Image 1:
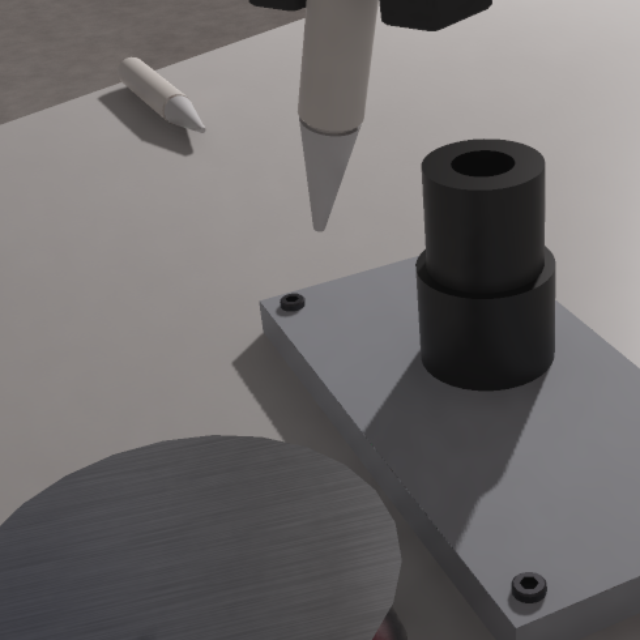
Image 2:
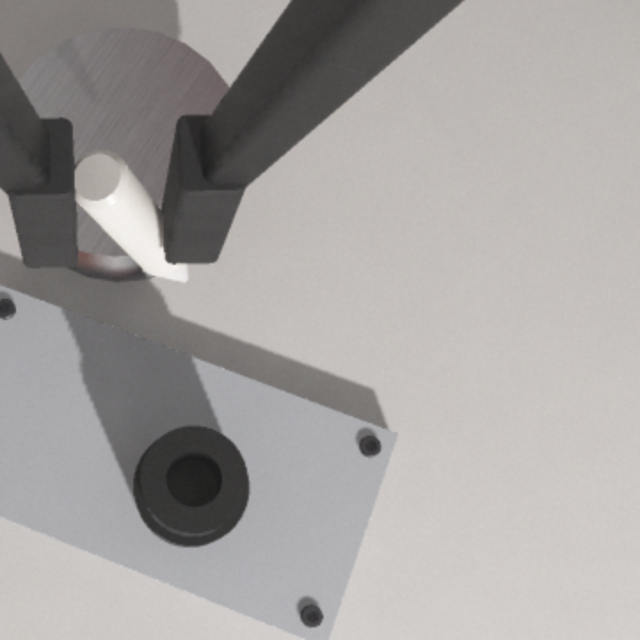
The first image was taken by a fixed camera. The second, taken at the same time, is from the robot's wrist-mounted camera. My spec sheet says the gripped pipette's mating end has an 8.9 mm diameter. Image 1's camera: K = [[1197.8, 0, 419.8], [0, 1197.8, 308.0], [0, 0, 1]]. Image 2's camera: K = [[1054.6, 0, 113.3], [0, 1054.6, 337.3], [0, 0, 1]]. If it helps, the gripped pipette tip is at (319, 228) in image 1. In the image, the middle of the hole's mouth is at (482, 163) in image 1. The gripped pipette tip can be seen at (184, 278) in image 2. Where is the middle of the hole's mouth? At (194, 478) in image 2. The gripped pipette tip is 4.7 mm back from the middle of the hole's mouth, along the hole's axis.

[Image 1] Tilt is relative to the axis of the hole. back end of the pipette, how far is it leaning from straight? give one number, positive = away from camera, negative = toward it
-9°
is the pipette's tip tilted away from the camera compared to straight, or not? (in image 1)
yes
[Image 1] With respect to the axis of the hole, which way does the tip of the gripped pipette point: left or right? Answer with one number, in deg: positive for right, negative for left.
-10
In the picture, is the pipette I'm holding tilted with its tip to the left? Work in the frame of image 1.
Yes
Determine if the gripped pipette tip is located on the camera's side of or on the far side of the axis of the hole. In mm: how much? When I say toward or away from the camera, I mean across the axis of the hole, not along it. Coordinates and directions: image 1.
Camera's side, 30.4 mm
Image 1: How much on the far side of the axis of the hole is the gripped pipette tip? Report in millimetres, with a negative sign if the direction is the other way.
-30.4
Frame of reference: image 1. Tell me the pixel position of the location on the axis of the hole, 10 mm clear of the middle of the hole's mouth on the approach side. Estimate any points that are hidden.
(481, 109)
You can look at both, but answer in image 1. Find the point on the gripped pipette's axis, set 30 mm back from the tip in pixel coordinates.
(337, 49)
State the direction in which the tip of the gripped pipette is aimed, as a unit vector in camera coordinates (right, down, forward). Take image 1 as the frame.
[-0.14, 0.76, 0.63]
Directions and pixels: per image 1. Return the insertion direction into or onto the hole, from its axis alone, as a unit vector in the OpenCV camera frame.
[0.05, 0.86, 0.52]
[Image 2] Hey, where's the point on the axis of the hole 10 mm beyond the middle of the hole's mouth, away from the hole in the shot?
(195, 474)
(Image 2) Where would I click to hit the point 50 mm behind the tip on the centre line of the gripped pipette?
(118, 202)
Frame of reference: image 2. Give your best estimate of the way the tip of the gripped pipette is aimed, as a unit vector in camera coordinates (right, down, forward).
[0.27, 0.19, 0.94]
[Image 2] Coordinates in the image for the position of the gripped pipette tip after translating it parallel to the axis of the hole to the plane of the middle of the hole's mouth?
(183, 284)
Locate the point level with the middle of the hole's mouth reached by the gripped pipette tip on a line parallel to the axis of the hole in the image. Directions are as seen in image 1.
(322, 255)
